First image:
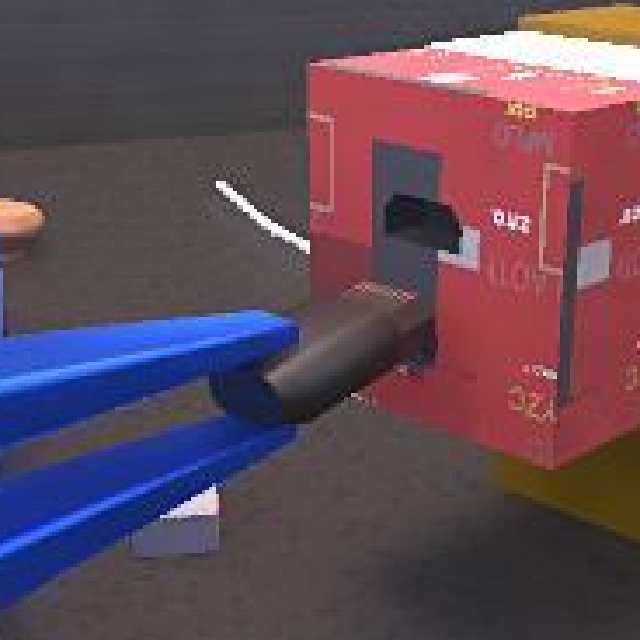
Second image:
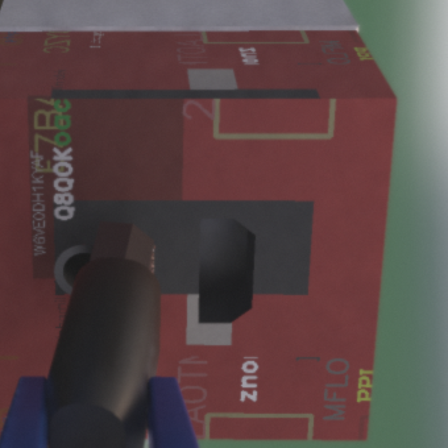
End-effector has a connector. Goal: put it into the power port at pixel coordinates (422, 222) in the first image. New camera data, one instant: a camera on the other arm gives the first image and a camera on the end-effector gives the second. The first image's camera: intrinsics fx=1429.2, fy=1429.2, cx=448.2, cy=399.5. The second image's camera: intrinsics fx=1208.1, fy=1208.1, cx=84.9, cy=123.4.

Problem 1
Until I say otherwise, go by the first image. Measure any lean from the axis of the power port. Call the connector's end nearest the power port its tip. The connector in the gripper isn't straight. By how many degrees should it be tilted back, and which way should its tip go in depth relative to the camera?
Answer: 2°, tip toward the camera
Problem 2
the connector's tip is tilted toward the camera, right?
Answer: no
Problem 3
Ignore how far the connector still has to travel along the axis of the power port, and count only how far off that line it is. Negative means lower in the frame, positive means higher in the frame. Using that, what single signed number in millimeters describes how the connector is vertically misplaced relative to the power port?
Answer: -13 mm
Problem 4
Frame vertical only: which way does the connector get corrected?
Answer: Toward the top
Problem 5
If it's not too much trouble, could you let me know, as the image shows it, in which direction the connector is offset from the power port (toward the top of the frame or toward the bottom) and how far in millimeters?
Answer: Toward the bottom of the frame, 13 mm
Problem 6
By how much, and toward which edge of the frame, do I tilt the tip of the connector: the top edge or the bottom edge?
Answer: 9° toward the bottom edge
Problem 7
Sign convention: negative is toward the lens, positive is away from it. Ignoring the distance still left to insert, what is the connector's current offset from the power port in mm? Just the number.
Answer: 8
